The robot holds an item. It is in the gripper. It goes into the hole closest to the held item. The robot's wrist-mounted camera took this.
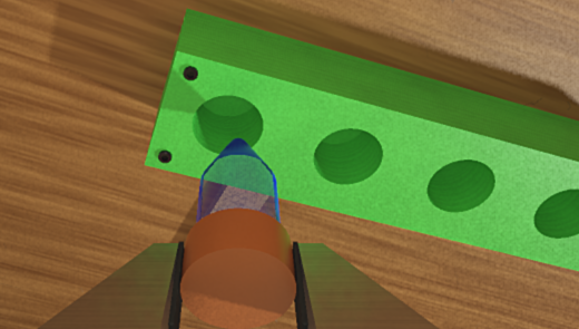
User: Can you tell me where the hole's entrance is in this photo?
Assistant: (227, 126)

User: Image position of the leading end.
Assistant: (238, 145)

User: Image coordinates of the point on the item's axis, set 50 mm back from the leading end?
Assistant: (238, 287)

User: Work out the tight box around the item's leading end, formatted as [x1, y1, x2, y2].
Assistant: [229, 138, 246, 152]

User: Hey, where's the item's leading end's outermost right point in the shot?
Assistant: (246, 145)

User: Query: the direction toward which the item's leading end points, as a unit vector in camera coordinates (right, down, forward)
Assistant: [0.00, -0.46, 0.89]

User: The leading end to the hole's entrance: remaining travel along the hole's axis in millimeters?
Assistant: 9.9 mm

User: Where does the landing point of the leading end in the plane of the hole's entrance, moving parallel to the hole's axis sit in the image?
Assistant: (238, 125)

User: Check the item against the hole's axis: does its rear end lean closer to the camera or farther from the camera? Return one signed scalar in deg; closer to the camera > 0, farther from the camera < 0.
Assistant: 0
